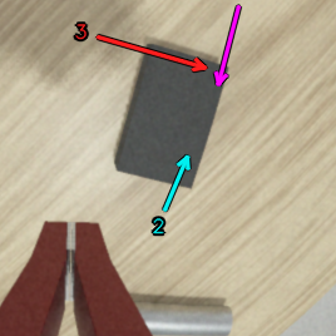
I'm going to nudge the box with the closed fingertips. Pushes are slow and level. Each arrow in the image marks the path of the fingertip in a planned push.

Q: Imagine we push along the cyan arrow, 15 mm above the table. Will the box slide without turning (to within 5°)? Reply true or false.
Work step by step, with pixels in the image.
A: The push goes from [165, 209] to [187, 157].
In the image, it goes mostly up.
The center of mass is at [170, 116].
The push's line passes right of the center of mass.
Pushing up, right of the center of mass, turns it counterclockwise.
Answer: false
